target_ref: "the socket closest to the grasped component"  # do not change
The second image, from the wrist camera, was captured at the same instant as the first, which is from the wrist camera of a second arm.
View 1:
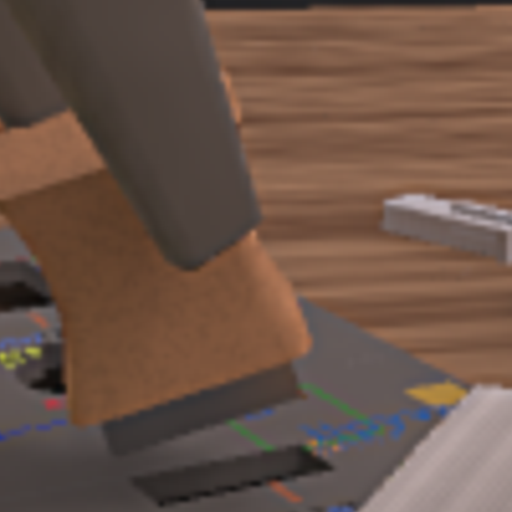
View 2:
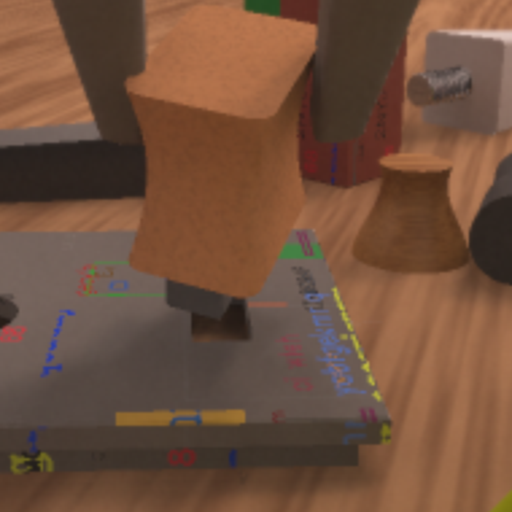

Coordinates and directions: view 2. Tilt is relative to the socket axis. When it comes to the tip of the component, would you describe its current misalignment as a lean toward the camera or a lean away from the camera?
Away
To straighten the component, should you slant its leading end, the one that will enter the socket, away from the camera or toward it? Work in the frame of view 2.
toward
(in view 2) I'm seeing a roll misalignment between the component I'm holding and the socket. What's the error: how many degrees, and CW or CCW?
22° CW
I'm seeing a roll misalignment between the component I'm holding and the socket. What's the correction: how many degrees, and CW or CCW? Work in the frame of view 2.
22° CCW
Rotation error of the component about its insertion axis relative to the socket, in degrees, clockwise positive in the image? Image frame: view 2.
+22
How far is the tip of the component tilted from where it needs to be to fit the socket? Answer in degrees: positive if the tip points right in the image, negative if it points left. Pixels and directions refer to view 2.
-2°
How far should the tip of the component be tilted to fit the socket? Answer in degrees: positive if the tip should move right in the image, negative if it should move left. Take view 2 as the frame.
+2°
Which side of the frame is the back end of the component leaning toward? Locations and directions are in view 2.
Right
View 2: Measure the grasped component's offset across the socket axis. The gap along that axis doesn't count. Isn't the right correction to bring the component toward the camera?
No
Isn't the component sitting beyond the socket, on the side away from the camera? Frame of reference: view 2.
No
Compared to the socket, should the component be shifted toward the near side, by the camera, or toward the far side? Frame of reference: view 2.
Toward the far side, 3 mm.
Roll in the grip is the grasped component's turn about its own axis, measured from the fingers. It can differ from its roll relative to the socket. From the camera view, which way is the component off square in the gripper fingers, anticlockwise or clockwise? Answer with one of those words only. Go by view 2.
clockwise
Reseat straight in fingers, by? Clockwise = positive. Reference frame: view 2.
-22°
